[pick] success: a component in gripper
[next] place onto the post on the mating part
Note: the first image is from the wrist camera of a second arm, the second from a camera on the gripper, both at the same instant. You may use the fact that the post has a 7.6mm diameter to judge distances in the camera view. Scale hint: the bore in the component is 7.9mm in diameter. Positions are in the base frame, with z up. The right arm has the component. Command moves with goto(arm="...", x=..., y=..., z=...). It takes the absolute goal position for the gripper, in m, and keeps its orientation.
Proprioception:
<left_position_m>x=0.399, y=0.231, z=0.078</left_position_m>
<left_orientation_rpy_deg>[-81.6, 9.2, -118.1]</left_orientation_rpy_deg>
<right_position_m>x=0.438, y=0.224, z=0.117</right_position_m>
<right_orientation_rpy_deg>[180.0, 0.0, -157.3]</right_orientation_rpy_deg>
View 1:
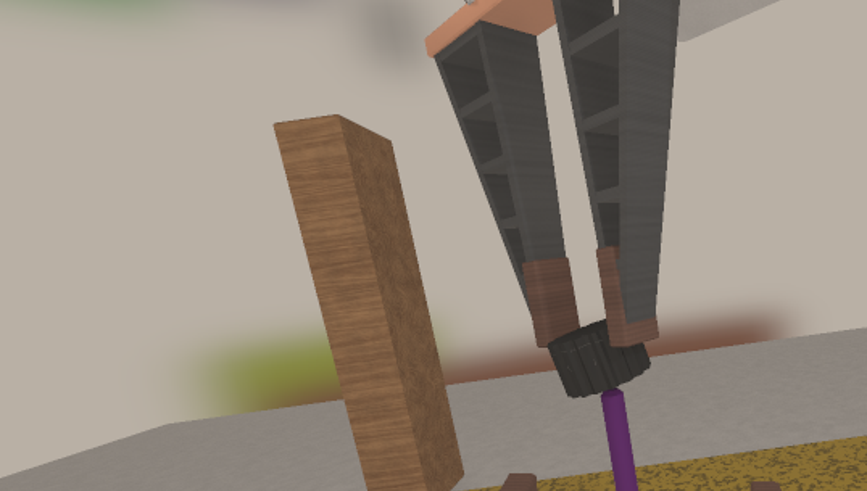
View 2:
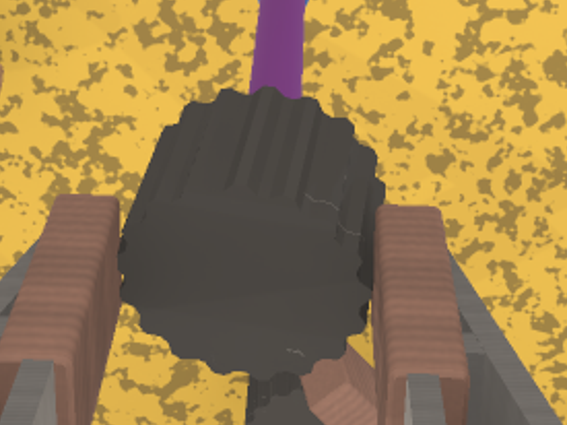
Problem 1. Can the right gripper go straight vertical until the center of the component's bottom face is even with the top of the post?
goto(arm="right", x=0.438, y=0.224, z=0.113)
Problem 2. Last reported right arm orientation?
[180.0, 0.0, -157.3]
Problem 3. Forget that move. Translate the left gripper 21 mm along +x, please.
goto(arm="left", x=0.420, y=0.231, z=0.078)
